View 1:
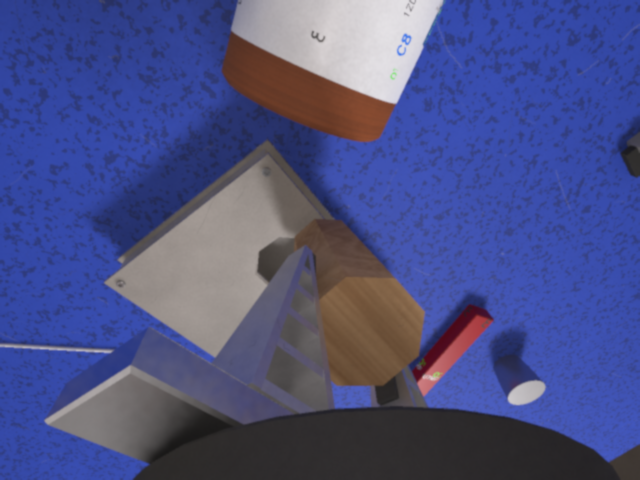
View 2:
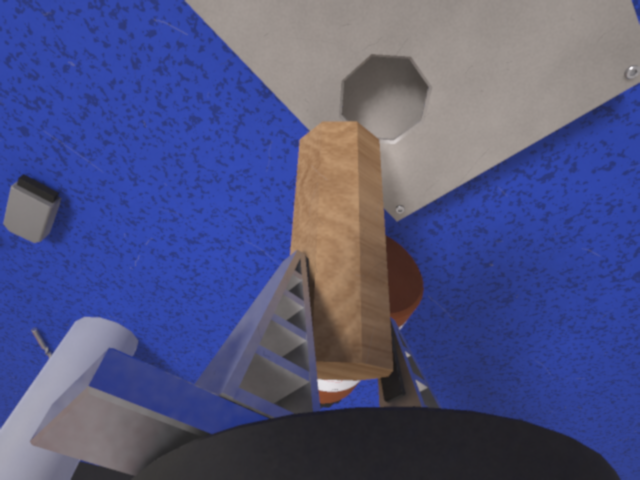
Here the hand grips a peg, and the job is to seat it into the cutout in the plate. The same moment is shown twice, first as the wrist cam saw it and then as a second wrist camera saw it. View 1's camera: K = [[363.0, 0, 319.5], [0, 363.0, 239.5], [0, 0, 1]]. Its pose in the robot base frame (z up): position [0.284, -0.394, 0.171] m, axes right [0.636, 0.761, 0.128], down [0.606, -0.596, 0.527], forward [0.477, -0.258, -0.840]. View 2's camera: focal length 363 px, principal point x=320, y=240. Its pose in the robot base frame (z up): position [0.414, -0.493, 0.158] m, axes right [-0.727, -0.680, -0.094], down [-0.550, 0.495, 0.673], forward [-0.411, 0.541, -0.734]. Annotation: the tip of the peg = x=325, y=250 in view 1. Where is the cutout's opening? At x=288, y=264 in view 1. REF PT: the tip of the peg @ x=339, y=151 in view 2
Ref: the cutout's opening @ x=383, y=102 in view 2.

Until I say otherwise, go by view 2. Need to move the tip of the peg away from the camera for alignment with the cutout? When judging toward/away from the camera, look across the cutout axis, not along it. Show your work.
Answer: View 2: tip at x=339, y=151, cutout at x=383, y=102
View 1: tip at x=325, y=250, cutout at x=288, y=264
Let g be the gap along the axis, d the offset away from view 2's camera, and s the offset to the right in view 2
s ≈ -16.4 mm
In view 2 it looks 14.9 mm out along the axis: 0.37 g + 0.92 d + 0.14 s = 14.9
In view 1 it looks -4.9 mm out along the axis: 0.59 g - 0.81 d - 0.08 s = -4.9
Solving: g = 9.7 mm, d = 14.8 mm
Final answer: no

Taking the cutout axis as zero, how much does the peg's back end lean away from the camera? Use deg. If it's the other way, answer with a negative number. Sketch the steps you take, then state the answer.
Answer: If it were straight, the peg would be seen about 29° from end-on
It's seen about 47° from end-on
Its back end leans 47 - 29 = 18° away from the camera, so its tip points towards the camera
Final answer: +18

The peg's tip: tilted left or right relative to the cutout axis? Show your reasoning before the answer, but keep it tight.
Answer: Tip at x=339, y=151
50 mm back along its center line: x=337, y=269
If it were straight, that would be at x=329, y=237
The difference has a component of 6.1 px right
At about 3.3 px/mm, that's 6.1 / 3.3 = 1.8 mm
Its back end leans asin(1.8 / 50) = 2° that way, so its tip points left
Final answer: left
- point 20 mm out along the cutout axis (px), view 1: x=291, y=290
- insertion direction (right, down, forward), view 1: [-0.13, -0.53, 0.84]
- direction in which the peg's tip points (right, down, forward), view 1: [-0.11, -0.23, 0.97]
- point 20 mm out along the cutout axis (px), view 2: x=385, y=126
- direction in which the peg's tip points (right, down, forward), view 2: [0.04, -0.87, 0.48]
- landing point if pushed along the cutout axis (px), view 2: x=340, y=139
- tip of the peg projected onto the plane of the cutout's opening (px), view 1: x=322, y=239
